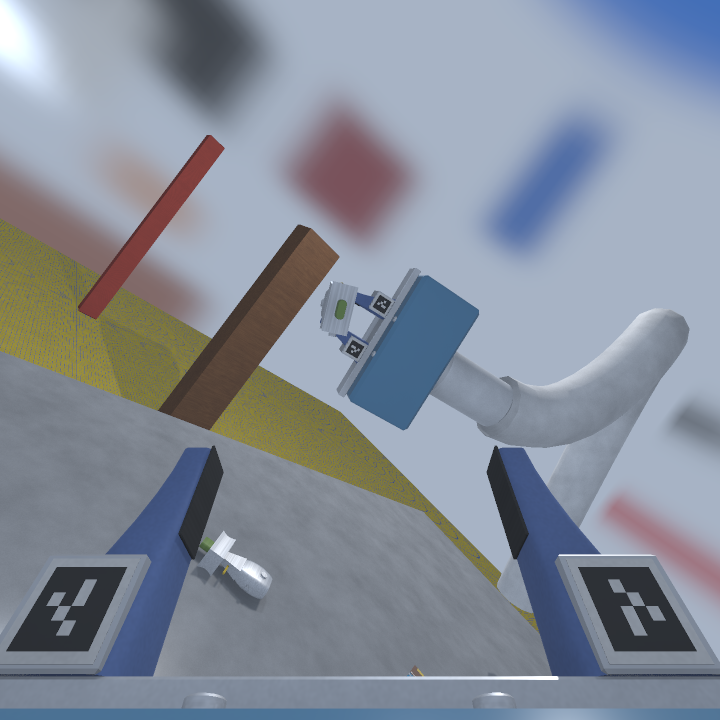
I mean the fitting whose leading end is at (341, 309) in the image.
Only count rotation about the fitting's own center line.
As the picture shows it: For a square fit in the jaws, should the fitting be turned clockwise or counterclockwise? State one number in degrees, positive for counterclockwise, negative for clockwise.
-18
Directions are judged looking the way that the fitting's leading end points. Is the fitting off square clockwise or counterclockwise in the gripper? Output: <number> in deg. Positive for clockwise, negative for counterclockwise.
18
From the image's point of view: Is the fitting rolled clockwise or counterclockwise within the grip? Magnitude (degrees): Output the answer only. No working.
Counterclockwise, 18 degrees
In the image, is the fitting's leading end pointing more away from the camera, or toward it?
Toward
